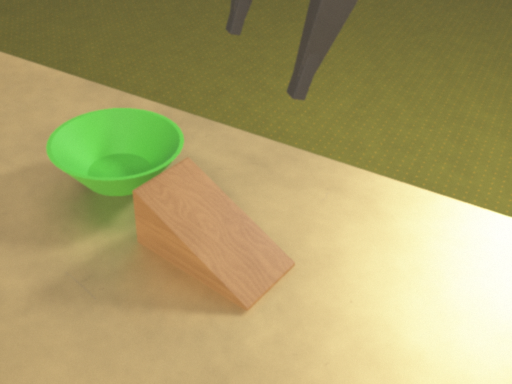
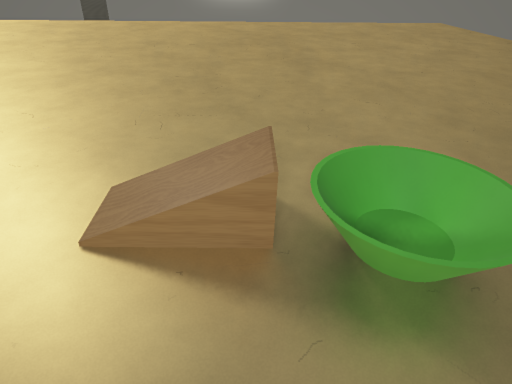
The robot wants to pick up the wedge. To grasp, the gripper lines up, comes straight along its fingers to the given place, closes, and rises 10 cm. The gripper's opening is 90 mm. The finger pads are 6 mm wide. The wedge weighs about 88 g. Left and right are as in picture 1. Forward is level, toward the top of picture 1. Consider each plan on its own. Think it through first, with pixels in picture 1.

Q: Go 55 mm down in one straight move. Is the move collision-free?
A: Path of the gripper's tip: (260, 61) to (256, 134)
Height above the table: 133 mm to 77 mm
Nothing is in the way.
Answer: Yes.

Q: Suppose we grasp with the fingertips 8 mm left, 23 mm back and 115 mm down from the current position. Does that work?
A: Open fingertips: (219, 185) and (265, 260)
Their height above the table: 18 mm
Way in: clear.
The fingers overlap it by 8 mm from their tips.
They meet a corner or a slope.
That's too steep for friction to hold.
Answer: No.
